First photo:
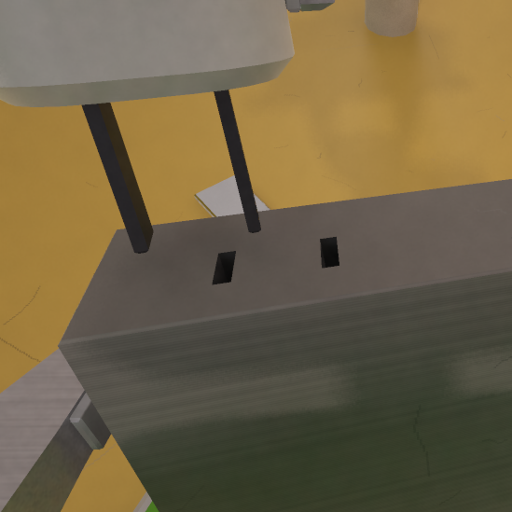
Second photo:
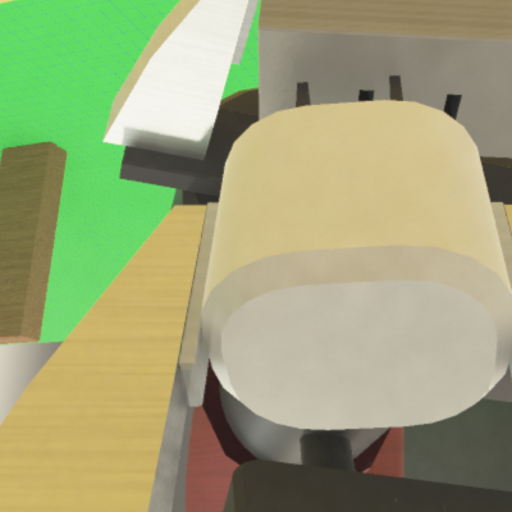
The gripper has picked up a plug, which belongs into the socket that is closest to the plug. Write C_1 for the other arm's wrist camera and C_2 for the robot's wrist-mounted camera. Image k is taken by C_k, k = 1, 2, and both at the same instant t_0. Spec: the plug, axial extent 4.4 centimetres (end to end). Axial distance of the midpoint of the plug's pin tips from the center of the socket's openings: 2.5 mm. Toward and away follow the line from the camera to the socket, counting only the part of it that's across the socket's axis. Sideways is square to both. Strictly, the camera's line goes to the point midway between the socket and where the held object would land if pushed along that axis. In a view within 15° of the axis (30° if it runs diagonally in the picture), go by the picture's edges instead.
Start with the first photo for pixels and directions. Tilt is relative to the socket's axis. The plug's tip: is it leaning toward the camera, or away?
toward
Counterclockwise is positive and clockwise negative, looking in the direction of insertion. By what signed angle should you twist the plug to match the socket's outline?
-8°
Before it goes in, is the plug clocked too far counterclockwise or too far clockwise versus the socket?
counterclockwise
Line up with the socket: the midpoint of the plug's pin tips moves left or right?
right
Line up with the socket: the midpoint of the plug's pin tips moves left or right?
right
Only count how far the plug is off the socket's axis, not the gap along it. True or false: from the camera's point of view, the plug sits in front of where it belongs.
False
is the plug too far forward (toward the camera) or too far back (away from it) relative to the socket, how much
too far back, 6.3 mm
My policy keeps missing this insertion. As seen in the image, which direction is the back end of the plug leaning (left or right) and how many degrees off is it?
Right, 2 degrees
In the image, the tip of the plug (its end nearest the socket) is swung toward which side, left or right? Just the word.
left
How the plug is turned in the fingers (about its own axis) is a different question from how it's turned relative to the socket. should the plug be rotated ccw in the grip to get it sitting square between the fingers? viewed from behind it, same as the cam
no
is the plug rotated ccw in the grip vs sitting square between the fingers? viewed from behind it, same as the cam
yes
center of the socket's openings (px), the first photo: (277, 259)
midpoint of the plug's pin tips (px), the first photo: (201, 234)
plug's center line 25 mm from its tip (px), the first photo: (138, 17)
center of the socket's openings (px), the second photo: (407, 109)
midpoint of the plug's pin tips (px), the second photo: (349, 96)
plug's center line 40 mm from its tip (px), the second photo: (358, 327)
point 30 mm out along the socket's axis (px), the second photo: (421, 284)
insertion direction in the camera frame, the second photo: [0.02, -0.73, 0.68]
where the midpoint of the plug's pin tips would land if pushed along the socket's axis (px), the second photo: (349, 84)
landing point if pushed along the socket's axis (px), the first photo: (207, 250)
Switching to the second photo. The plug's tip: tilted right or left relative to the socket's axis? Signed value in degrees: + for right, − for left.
-1
